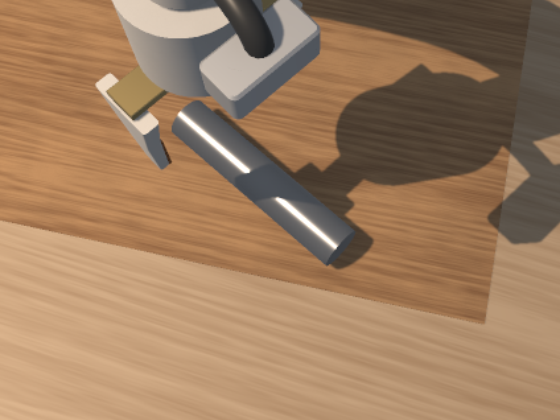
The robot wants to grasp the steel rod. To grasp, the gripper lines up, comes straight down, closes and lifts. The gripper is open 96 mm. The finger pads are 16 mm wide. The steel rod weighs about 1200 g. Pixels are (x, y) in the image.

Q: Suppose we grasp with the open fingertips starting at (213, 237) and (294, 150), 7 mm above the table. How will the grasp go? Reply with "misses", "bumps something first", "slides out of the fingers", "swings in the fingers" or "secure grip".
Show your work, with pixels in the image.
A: Way in: clear.
The fingers overlap it by 27 mm from their tips.
Width at the pads: 34 mm
Once gripped, the pads press on it head-on.
Weight: about 1200 g
Center of mass: (261, 180), 0 mm horizontally from the middle of where it's gripped
The pads can hold that.
Answer: secure grip
